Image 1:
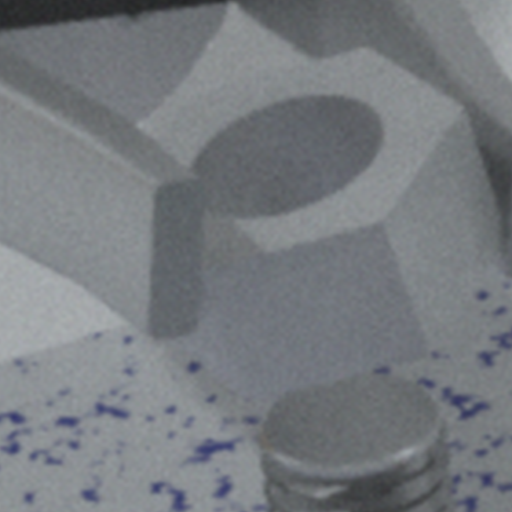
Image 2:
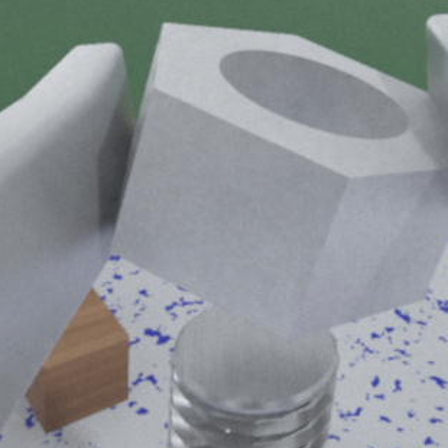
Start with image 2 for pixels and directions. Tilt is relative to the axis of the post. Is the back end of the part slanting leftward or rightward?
It slants rightward.
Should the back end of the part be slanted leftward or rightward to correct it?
It should be slanted leftward.
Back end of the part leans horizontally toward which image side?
Right
